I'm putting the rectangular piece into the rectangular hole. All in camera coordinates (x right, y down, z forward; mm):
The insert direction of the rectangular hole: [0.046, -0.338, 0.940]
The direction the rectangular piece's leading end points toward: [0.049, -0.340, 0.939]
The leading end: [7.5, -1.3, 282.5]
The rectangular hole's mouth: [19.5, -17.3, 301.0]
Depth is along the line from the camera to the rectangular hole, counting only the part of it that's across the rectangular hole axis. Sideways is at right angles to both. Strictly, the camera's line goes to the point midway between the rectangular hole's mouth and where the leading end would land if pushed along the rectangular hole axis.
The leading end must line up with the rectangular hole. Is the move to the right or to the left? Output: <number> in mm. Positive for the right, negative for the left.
11.0

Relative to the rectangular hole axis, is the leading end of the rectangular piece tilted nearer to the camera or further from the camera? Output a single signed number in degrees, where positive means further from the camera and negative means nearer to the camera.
0

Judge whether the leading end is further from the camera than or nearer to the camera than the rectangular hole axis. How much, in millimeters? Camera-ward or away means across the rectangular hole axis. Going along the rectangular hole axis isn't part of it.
8.7 mm further
